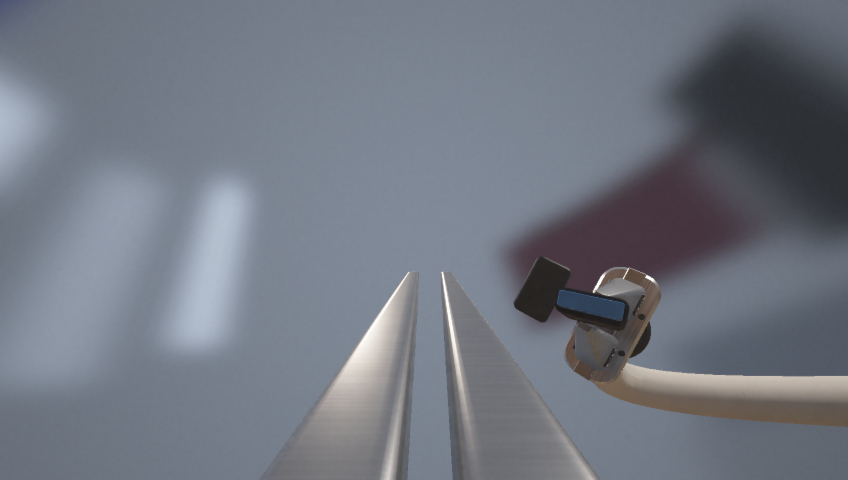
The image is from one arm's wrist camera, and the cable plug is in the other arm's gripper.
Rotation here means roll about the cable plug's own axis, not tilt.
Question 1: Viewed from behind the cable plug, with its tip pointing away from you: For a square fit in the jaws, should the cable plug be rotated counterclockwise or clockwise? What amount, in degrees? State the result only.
counterclockwise, 16 degrees

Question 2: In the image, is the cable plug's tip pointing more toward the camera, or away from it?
toward

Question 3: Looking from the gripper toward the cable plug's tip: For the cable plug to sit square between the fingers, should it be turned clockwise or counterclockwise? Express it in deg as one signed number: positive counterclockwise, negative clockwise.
16

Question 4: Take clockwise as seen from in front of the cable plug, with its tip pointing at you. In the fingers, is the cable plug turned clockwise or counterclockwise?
counterclockwise

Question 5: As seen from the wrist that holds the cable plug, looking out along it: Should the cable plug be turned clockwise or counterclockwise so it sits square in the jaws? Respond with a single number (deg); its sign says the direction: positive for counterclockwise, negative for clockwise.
16
